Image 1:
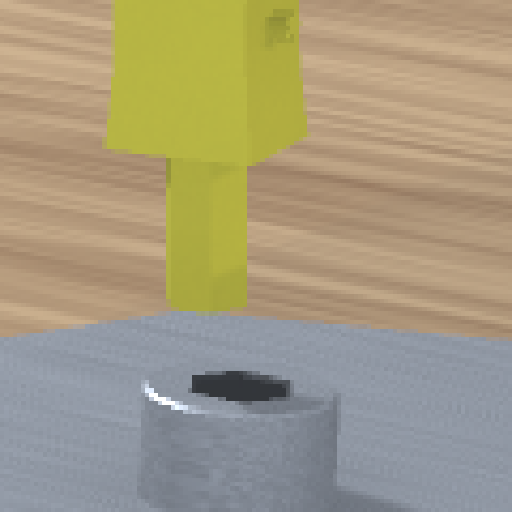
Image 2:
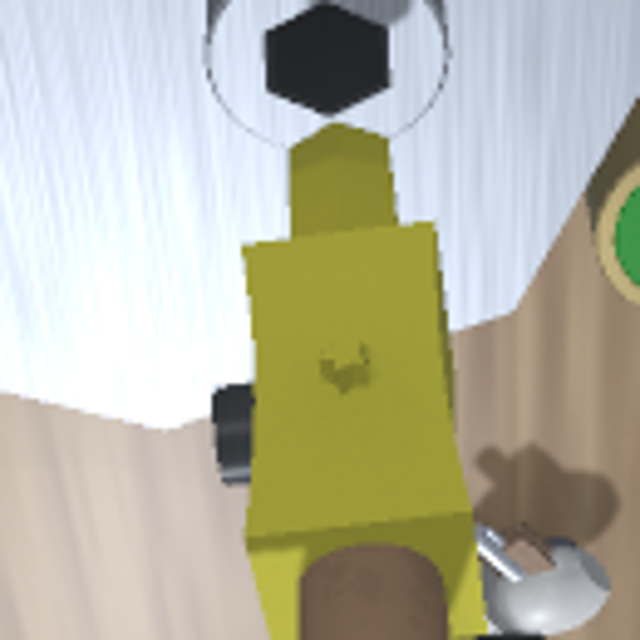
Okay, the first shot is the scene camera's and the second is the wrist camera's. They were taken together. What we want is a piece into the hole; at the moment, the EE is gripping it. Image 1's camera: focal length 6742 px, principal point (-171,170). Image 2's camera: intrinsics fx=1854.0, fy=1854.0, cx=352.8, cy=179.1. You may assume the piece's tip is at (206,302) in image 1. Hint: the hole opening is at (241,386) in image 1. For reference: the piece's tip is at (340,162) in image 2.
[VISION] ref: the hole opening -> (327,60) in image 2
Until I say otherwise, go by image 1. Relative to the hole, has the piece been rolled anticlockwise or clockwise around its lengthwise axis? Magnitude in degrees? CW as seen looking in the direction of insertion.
5° anticlockwise
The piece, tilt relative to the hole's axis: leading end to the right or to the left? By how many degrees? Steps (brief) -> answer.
Leading end at (206,302)
20 mm back along its center line: (206,102)
If it were straight, that would be at (217,102)
The difference has a component of 11.1 px to the left
At about 10.4 px/mm, that's 11.1 / 10.4 = 1.1 mm
Its back end leans asin(1.1 / 20) = 3° that way, so its leading end points to the right
So: 3° right
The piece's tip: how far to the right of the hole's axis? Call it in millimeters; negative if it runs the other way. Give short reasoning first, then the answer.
Leading end at (206,302), hole at (241,386)
Gap along the axis ≈ 7.9 mm
Pushed straight in, it lands at (202,380)
Its miss has a component of 39.2 px to the left
Scale that way ≈ 10.3 px/mm
Offset = 39.2 / 10.3 = 3.8 mm
So: -3.8
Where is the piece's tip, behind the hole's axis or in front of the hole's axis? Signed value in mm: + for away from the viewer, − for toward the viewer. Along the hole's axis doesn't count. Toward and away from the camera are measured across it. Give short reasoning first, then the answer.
Image 1: leading end at (206,302), hole at (241,386)
Image 2: leading end at (340,162), hole at (327,60)
Let g be the gap along the axis, d the offset away from image 1's camera, and s the offset to the right in image 1
s ≈ -3.8 mm
In image 1 it looks 8.0 mm out along the axis: 0.96 g + 0.28 d = 8.0
In image 2 it looks 0.9 mm across the axis (right is positive): -0.85 d - 0.52 s = 0.9
Solving: g = 8.0 mm, d = 1.3 mm
So: 1.3
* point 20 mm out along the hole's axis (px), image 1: (252,187)
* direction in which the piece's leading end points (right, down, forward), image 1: [0.02, 0.97, 0.25]
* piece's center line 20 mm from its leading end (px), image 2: (354,354)
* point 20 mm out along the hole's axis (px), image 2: (330,226)
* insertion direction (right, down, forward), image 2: [-0.02, -0.63, 0.78]
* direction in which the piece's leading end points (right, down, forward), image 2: [-0.05, -0.66, 0.75]
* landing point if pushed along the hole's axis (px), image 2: (338,100)
